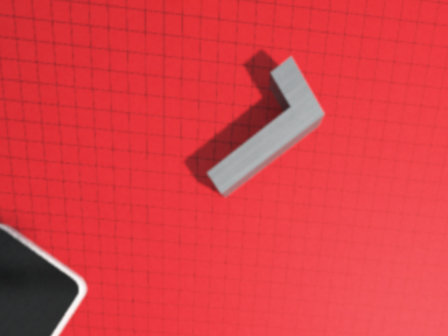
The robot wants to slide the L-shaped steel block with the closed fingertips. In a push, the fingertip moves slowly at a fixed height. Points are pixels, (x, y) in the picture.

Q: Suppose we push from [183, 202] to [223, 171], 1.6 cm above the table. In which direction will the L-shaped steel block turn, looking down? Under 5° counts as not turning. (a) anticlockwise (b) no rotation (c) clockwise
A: b

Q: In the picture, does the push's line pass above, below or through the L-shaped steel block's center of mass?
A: Through it

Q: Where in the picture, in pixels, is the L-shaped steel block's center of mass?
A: [270, 136]
